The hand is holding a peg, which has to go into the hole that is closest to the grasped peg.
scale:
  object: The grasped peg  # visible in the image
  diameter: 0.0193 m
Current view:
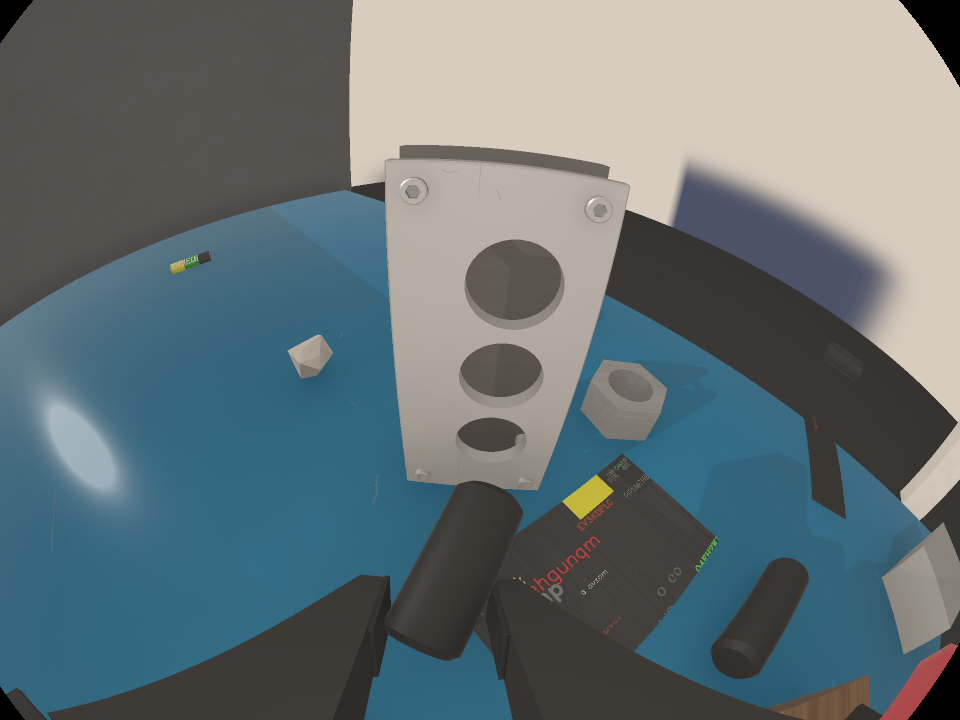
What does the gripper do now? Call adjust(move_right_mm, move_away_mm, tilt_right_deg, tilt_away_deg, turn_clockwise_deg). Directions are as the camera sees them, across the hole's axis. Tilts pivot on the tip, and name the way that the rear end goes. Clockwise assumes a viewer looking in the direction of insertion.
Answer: adjust(-0.4, -5.4, 21, -7, 0)
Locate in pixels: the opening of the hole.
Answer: (490, 441)
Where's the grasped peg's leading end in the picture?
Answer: (491, 496)
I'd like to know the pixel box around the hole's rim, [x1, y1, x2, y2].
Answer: [455, 417, 526, 462]
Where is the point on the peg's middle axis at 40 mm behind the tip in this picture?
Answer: (423, 635)
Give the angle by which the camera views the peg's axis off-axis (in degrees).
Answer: 68.3°
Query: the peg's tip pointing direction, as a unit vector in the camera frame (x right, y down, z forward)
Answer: [0.40, -0.66, 0.63]
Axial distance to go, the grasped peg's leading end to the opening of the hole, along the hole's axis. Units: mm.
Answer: 14 mm
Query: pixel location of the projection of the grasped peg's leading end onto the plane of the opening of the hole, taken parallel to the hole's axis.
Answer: (492, 453)
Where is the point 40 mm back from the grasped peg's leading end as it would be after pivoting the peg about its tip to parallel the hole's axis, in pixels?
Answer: (486, 649)
